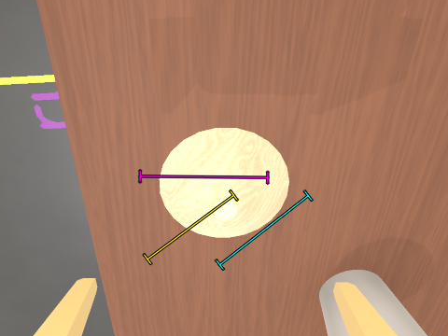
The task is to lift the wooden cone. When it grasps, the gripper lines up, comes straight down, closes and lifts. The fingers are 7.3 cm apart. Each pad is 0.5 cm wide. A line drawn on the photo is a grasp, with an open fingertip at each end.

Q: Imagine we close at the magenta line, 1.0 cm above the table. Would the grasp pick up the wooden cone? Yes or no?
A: No
